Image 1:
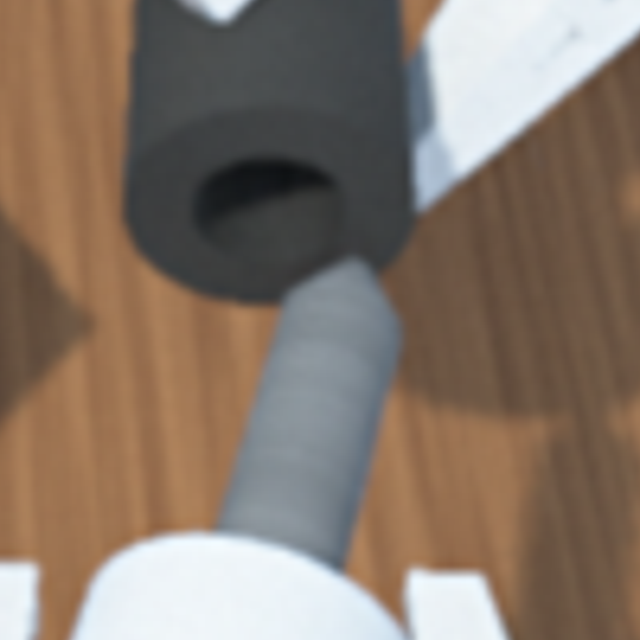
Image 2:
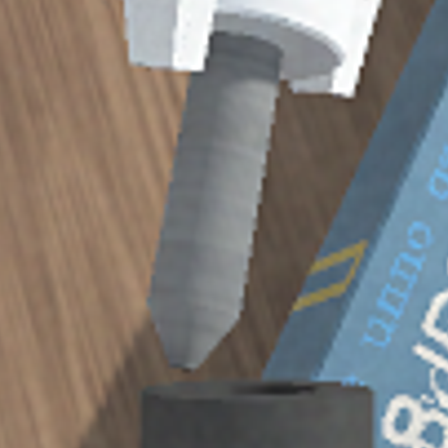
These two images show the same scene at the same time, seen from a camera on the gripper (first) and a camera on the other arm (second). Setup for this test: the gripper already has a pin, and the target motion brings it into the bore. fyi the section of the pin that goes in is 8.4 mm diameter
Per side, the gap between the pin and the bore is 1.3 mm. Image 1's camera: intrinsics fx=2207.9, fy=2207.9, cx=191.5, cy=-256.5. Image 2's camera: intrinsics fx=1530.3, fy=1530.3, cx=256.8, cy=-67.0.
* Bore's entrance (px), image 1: [269, 210]
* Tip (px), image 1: [356, 271]
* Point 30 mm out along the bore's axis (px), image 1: [273, 602]
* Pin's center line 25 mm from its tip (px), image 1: [273, 573]
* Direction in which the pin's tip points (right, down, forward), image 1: [0.26, -0.54, 0.80]
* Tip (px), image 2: [182, 368]
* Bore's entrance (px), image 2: [257, 389]
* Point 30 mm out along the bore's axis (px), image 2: [257, 54]
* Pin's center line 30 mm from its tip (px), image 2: [240, 45]
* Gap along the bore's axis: 2.0 mm
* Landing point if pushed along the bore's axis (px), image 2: [182, 392]
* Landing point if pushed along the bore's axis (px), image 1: [355, 248]

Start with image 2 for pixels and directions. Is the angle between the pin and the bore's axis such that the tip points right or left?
Left

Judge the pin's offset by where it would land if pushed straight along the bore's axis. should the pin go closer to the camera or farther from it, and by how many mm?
farther from the camera, 2.8 mm

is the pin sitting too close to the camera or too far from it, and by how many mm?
too close to the camera, 2.8 mm

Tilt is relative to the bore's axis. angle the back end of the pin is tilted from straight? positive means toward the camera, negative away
-10°

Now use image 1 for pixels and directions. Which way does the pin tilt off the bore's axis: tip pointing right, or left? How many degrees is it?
Right, 14 degrees
